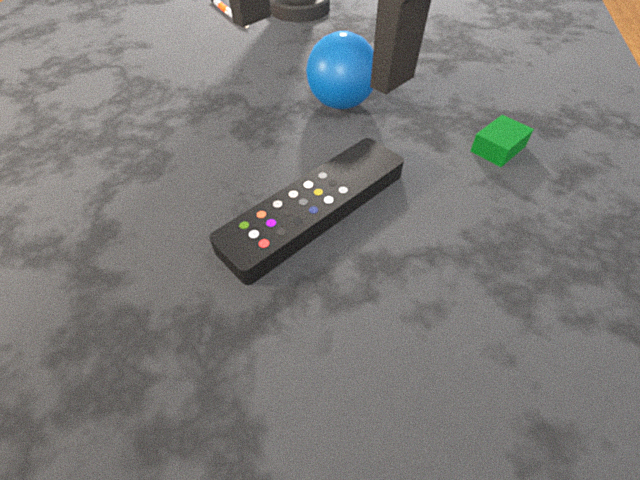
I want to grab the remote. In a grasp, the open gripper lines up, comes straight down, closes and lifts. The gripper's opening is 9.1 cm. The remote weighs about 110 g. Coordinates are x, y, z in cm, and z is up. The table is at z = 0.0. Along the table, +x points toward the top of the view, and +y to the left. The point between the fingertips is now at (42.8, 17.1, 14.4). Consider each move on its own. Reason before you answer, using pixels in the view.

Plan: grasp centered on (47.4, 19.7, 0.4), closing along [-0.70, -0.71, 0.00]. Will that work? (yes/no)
Open fingertips: (255, 163) and (326, 213)
Their height above the table: 0.4 cm
Way in: a finger hits the remote at (344, 201).
Answer: no

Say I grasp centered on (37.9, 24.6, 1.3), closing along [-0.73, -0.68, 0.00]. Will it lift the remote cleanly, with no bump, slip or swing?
Open fingertips: (177, 237) and (250, 316)
Their height above the table: 1.3 cm
Way in: clear.
Between the pads: nothing. They close 0.4 cm to the side of it.
Answer: No.

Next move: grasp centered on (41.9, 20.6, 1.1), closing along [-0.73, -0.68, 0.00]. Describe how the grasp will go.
Open fingertips: (238, 200) and (313, 266)
Their height above the table: 1.1 cm
Way in: clear.
The fingers overlap it by 0.7 cm from their tips.
Width at the pads: 4.5 cm
Once gripped, the pads press on it head-on.
Weight: about 110 g
Center of mass: (314, 202), 4.4 cm horizontally from the middle of where it's gripped
The pads can hold that.
Answer: It's held firmly, and lifts cleanly.

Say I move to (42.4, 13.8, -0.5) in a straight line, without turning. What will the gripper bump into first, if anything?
Path of the gripper's tip: (314, 47) to (361, 237)
Height above the table: 14.4 cm to -0.5 cm
After 13.0 cm, a finger hits the remote at (297, 189).
Answer: The remote

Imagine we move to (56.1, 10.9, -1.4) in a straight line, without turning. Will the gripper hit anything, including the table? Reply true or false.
Path of the gripper's tip: (314, 47) to (379, 141)
Height above the table: 14.4 cm to -1.4 cm
After 16.3 cm, a finger hits the ball at (334, 88).
Answer: true

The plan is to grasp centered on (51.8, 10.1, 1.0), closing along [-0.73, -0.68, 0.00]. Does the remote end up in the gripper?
Open fingertips: (359, 127) and (436, 172)
Their height above the table: 1.0 cm
Way in: clear.
Between the pads: nothing. They close 0.3 cm to the side of it.
Answer: No

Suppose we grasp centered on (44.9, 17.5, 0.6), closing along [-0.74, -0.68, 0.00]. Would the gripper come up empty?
Open fingertips: (279, 179) and (353, 237)
Their height above the table: 0.6 cm
Way in: clear.
The fingers overlap it by 1.3 cm from their tips.
Width at the pads: 4.5 cm
Once gripped, the pads press on it head-on.
Weight: about 110 g
Center of mass: (314, 202), 0.2 cm horizontally from the middle of where it's gripped
The pads can hold that.
Answer: No

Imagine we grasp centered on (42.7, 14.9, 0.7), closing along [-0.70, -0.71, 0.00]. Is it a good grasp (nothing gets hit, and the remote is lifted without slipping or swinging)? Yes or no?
Open fingertips: (307, 197) and (394, 258)
Their height above the table: 0.7 cm
Way in: a finger hits the remote at (289, 188).
Answer: No
